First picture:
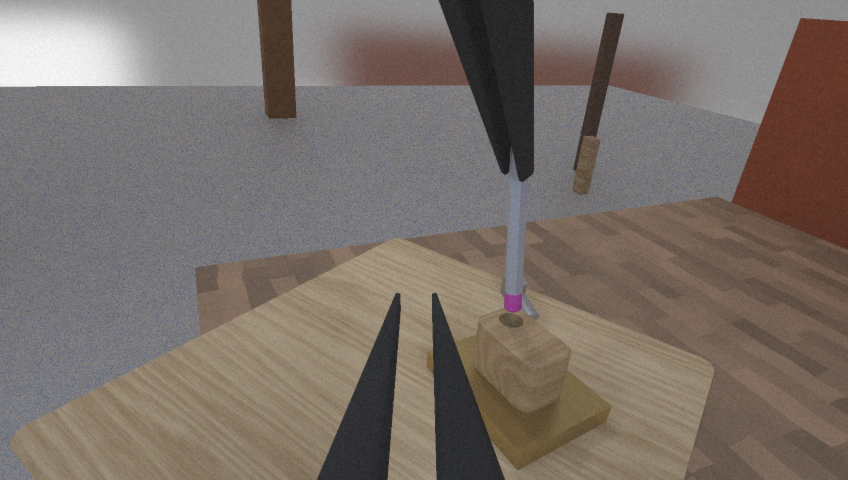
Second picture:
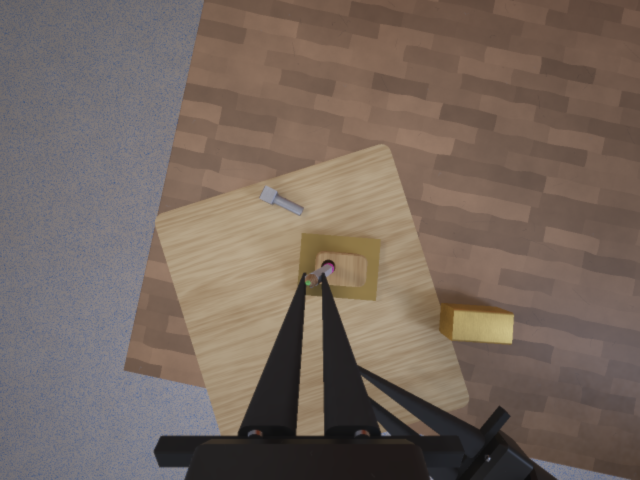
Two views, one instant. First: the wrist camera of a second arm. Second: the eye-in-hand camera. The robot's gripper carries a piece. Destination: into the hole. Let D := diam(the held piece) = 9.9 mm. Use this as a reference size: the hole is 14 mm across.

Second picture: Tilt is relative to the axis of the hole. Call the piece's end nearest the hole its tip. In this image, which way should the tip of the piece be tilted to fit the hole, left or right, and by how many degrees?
Left, 8.9 degrees
